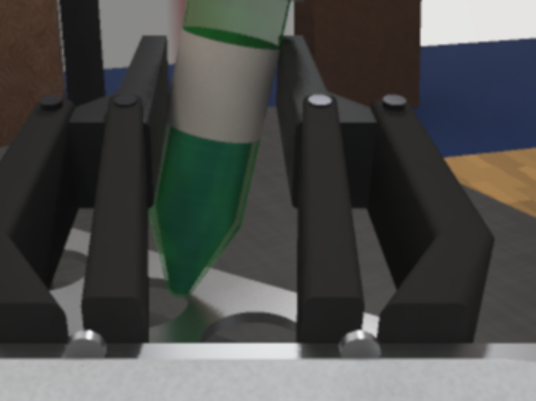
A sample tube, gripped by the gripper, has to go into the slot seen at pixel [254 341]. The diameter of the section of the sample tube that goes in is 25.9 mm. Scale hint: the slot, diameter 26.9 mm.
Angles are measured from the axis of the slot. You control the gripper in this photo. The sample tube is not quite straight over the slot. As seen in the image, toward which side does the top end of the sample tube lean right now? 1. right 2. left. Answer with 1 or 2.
1

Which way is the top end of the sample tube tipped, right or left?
It's tipped right.

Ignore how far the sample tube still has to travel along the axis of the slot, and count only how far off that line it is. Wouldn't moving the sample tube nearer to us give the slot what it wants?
Yes

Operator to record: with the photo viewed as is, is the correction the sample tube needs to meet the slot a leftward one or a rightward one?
Rightward

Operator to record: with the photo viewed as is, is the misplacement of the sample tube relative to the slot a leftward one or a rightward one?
Leftward
